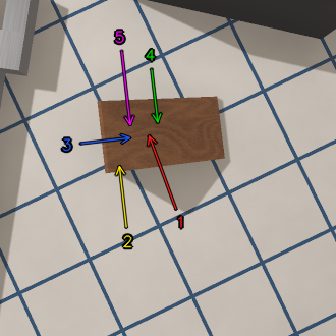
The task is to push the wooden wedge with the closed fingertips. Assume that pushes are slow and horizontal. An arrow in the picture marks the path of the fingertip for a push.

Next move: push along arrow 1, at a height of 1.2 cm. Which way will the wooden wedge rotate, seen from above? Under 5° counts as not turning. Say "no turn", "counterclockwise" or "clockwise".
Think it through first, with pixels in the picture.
The push goes from (175, 209) to (149, 136).
In the picture, it goes mostly up.
The center of mass is at (148, 134).
The push's line passes through the center of mass.
Pushing up, through the center of mass, slides it with almost no turn.
Answer: no turn
